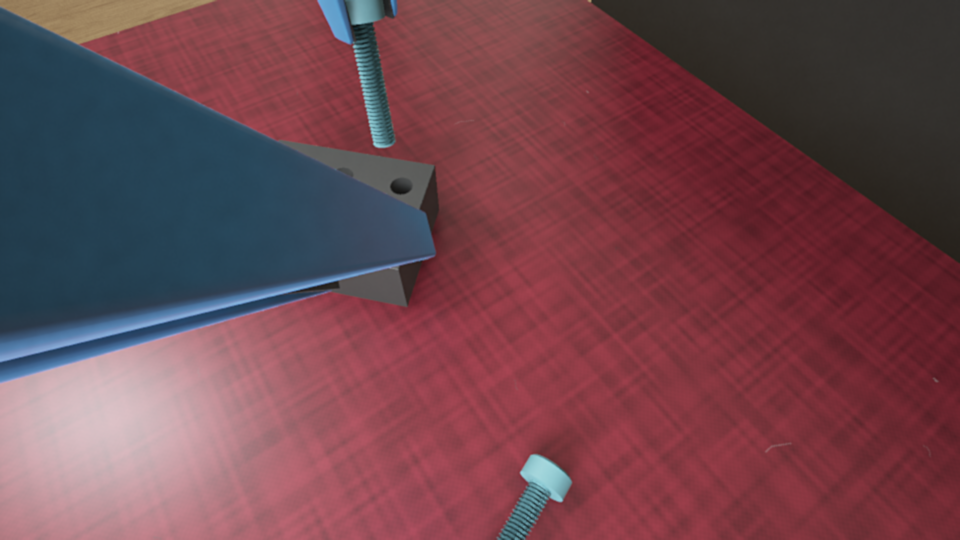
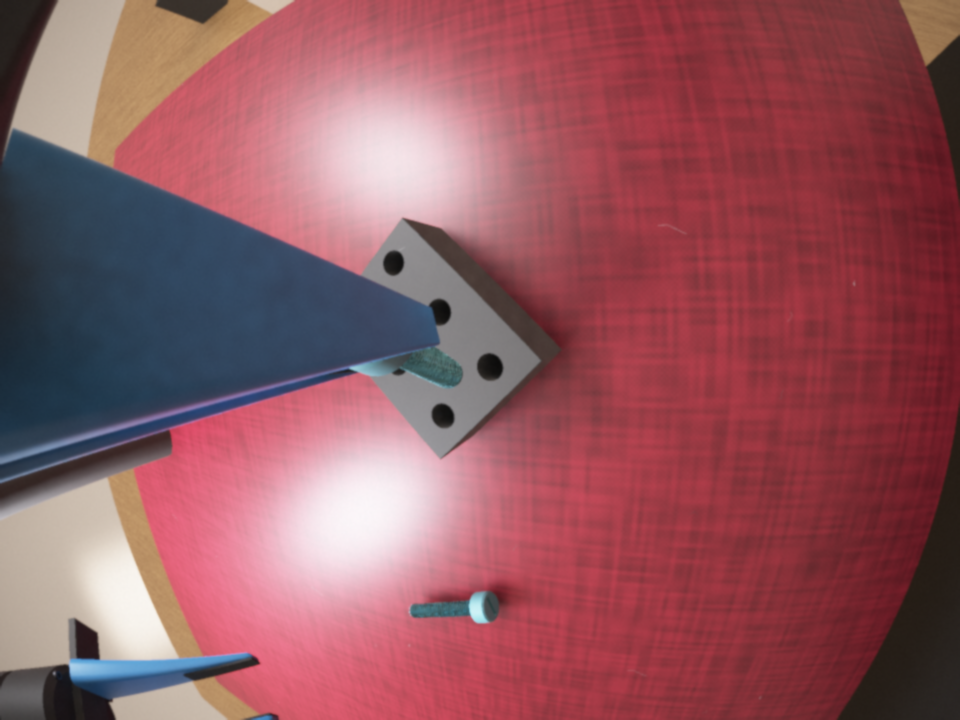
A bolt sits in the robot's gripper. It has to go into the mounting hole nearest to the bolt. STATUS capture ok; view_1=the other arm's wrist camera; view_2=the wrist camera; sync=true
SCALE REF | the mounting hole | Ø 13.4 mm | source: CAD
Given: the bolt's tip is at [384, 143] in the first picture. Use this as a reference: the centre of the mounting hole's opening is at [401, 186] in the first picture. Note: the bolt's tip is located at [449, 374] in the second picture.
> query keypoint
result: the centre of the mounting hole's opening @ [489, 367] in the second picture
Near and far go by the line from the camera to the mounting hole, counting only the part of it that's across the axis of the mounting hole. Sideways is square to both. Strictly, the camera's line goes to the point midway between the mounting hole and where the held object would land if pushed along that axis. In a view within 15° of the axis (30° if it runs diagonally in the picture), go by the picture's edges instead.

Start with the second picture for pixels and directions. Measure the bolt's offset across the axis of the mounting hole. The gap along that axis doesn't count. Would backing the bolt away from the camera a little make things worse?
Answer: Yes

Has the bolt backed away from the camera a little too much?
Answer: Yes
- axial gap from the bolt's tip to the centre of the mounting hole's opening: 33.8 mm
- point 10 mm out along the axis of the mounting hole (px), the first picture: [399, 174]

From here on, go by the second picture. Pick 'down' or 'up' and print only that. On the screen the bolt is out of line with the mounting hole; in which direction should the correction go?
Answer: down
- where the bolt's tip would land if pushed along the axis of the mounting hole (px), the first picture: [393, 186]

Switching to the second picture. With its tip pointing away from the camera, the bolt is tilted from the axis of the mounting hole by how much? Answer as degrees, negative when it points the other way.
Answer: 14.9

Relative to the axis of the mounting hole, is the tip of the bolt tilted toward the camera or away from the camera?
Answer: away
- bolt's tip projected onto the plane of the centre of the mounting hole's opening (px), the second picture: [482, 362]
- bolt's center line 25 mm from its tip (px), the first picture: [375, 95]
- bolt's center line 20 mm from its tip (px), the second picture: [431, 364]
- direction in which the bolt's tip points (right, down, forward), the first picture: [0.08, 0.79, 0.61]
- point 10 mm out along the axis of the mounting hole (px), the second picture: [481, 370]
